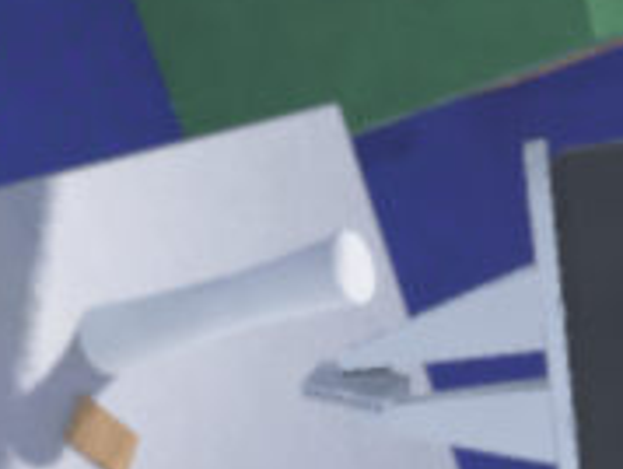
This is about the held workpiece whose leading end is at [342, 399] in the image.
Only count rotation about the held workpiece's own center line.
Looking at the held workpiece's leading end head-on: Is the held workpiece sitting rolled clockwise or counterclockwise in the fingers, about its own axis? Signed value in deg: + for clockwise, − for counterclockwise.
+14
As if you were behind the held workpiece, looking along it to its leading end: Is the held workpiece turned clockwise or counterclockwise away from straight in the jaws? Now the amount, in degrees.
14° counterclockwise
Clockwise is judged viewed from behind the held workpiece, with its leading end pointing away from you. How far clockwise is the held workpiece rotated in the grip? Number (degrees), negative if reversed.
-14
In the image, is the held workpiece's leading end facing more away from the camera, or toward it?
Toward
